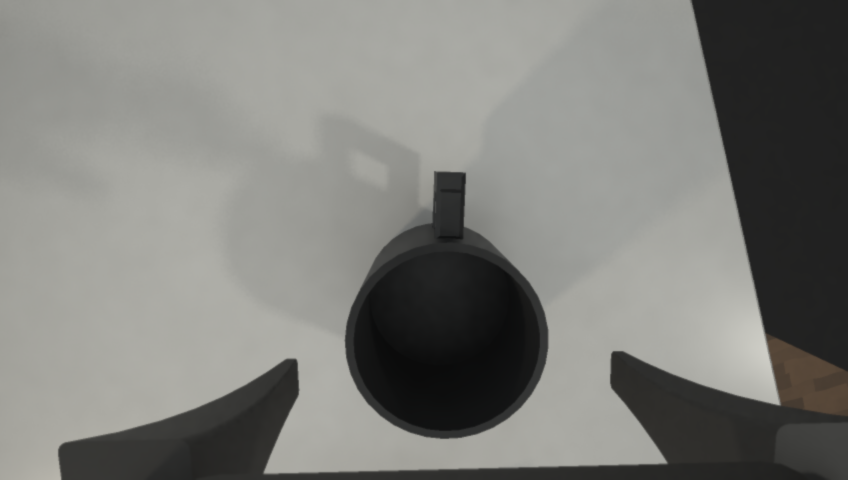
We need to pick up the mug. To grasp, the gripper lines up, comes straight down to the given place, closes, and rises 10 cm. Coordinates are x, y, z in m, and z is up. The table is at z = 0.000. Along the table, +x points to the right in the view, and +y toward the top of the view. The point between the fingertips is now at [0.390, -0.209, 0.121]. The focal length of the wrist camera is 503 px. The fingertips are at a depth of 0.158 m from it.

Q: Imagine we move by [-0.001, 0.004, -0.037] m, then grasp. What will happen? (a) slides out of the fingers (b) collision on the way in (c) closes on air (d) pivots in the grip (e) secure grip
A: c

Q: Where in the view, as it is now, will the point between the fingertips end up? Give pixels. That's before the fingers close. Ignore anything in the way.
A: [444, 324]

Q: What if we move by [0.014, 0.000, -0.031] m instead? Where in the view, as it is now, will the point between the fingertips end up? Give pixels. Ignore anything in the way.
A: [486, 339]

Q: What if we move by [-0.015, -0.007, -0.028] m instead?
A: [407, 360]

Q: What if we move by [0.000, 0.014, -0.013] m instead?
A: [452, 317]

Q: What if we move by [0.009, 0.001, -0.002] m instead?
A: [483, 365]
